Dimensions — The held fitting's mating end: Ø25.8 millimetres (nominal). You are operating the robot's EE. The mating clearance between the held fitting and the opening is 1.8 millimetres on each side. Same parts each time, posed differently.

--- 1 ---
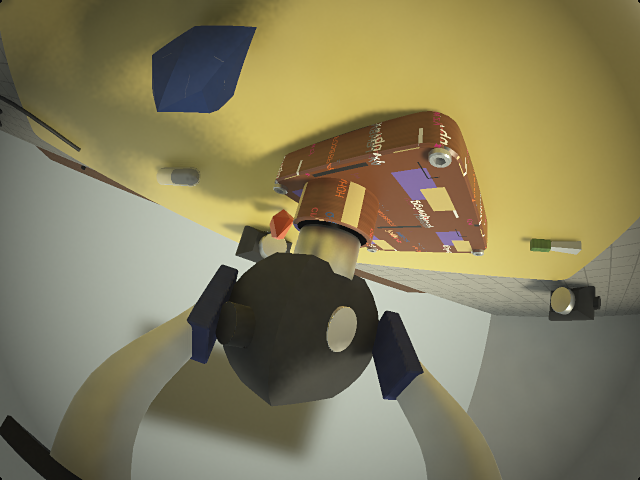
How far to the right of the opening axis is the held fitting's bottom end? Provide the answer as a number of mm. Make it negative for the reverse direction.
-0.2
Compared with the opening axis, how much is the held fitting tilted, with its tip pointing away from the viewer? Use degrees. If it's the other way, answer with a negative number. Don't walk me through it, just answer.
0
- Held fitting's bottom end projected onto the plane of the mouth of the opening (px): [330, 235]
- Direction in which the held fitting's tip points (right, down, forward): [0.25, -0.93, 0.26]

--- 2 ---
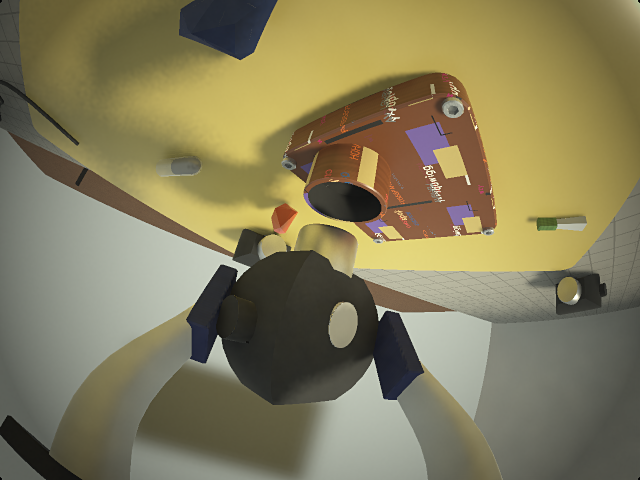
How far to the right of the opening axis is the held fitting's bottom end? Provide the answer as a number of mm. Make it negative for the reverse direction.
-3.1
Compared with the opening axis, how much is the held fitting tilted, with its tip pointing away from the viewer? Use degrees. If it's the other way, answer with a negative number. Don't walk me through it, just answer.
0
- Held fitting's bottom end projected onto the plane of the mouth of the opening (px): [333, 217]
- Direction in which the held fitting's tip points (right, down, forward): [0.23, -0.91, 0.34]

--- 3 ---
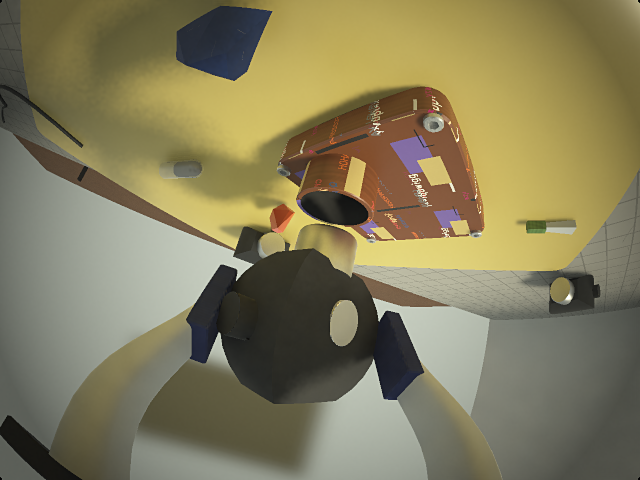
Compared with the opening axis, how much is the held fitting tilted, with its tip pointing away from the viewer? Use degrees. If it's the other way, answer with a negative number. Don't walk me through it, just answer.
+4
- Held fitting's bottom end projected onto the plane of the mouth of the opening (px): [333, 217]
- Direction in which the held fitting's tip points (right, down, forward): [0.22, -0.90, 0.38]

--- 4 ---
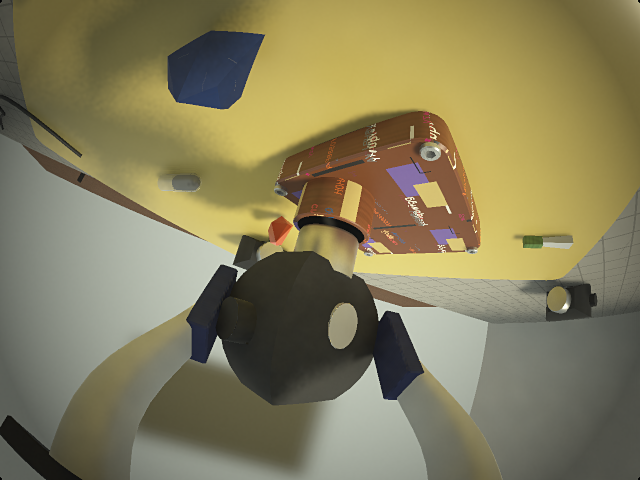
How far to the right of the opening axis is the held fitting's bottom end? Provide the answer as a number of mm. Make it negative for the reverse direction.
0.0
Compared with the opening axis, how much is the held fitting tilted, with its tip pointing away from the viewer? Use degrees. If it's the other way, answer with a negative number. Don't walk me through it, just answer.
0
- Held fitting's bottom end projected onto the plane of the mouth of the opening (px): [330, 232]
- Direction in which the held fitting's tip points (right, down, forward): [0.24, -0.92, 0.32]

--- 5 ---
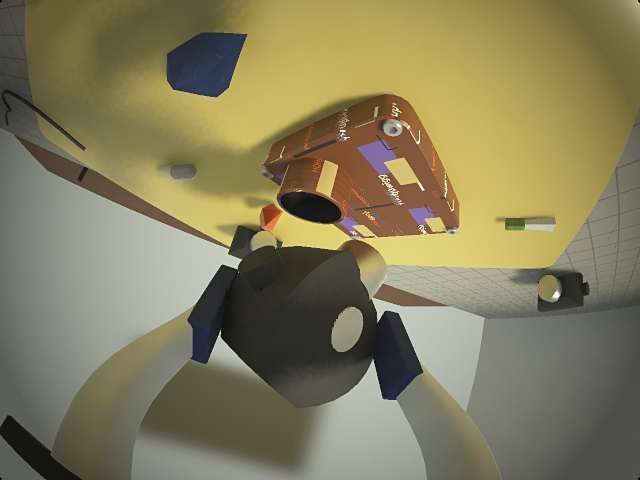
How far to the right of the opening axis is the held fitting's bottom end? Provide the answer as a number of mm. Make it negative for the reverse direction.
+29.8
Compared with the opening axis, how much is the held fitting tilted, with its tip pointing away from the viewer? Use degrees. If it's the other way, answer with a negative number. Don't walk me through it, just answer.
+19
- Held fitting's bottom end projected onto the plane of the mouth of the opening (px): [370, 227]
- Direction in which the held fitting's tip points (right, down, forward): [0.63, -0.57, 0.53]

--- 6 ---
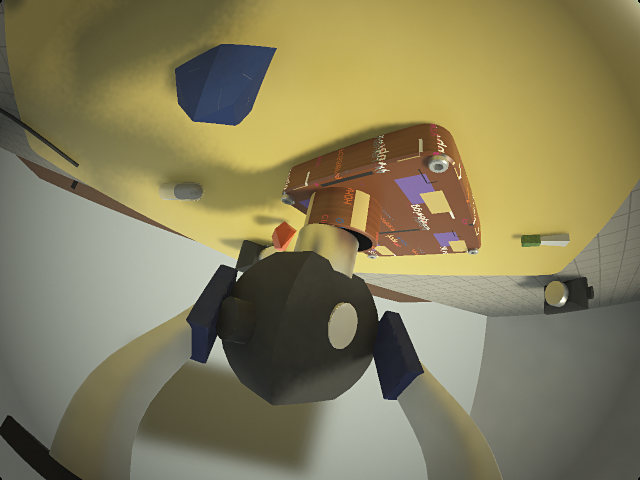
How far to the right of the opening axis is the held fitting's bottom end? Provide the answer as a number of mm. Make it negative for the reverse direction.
-4.6
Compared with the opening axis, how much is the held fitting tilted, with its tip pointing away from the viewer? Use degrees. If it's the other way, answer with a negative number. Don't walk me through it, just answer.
0
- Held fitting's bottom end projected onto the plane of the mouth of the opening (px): [329, 235]
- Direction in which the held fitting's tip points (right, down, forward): [0.24, -0.92, 0.32]

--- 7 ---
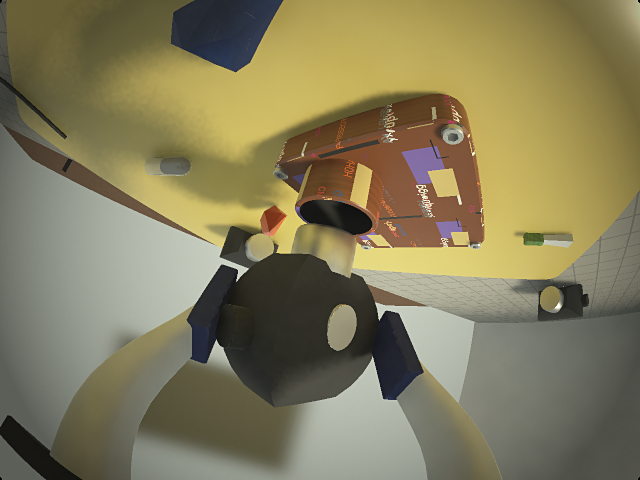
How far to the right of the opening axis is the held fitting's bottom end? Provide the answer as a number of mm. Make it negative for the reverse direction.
-1.8
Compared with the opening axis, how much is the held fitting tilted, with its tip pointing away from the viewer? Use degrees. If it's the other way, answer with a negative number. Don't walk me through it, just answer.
-4
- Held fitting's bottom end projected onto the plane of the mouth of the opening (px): [329, 225]
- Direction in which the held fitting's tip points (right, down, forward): [0.21, -0.94, 0.26]

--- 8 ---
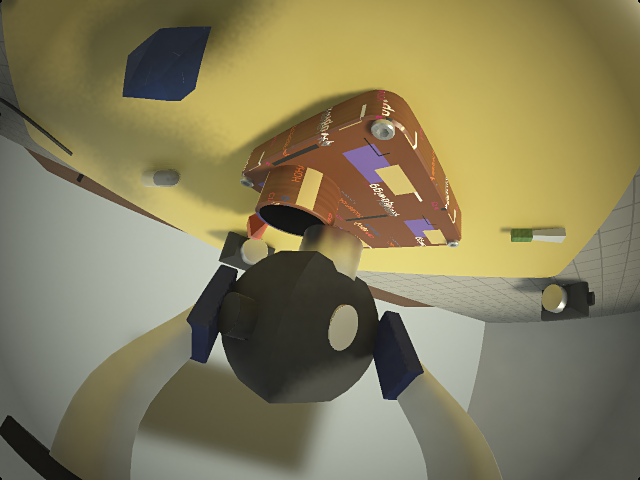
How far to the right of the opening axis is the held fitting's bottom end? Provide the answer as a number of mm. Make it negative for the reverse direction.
+18.7
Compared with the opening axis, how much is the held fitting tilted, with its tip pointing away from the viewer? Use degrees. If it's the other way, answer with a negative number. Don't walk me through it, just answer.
+1
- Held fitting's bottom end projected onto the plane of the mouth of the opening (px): [334, 236]
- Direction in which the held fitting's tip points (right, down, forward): [0.29, -0.90, 0.33]
